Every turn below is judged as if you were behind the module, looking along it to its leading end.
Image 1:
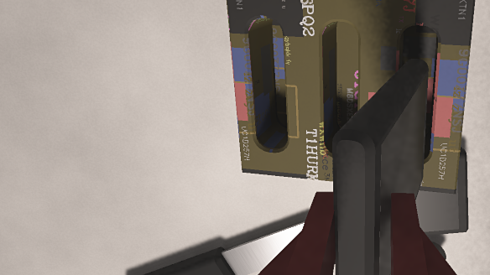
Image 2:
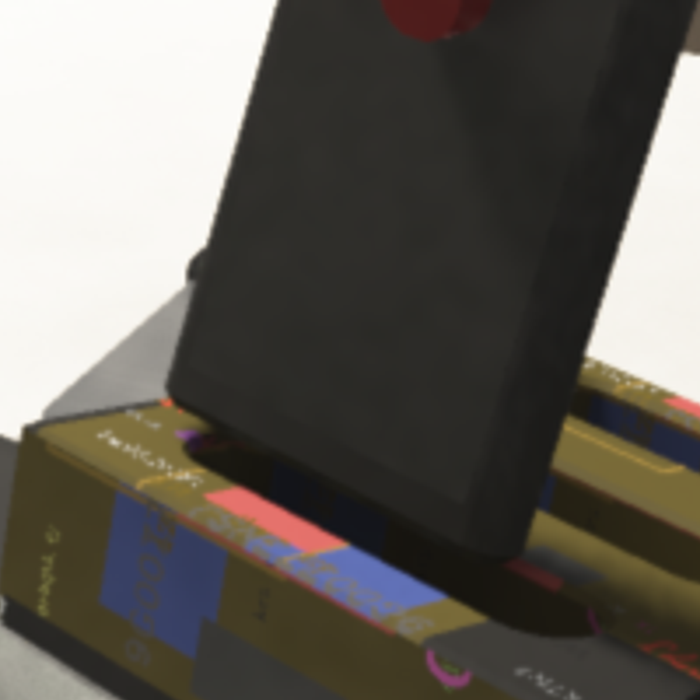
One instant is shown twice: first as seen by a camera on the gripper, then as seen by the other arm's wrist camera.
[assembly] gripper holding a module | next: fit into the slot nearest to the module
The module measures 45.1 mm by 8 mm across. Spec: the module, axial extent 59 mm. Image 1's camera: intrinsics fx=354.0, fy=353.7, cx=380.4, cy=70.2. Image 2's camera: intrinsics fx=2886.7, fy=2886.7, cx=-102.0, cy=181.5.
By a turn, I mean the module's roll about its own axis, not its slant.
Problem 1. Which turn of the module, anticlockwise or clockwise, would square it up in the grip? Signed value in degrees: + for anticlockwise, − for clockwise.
0
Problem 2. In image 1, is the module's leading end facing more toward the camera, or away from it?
away
